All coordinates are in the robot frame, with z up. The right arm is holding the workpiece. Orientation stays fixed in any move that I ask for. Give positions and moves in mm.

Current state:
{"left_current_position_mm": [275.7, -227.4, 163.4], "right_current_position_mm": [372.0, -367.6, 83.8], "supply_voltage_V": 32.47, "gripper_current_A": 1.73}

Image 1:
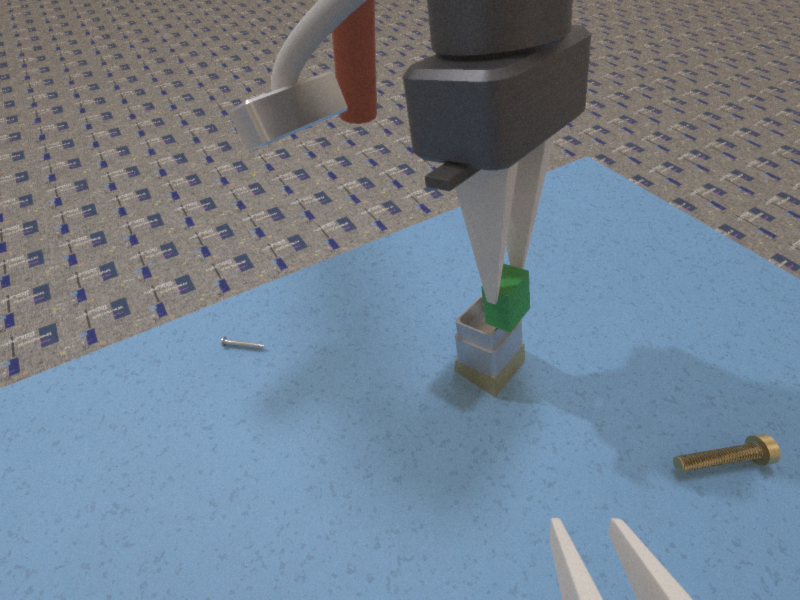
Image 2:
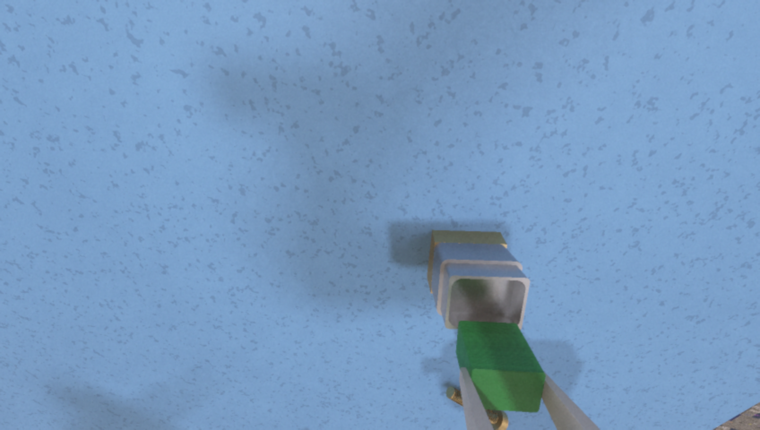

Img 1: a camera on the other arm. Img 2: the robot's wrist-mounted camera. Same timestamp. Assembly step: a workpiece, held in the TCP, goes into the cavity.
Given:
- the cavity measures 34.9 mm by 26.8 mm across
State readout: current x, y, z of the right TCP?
[372.0, -367.6, 83.8]
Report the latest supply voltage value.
32.47 V
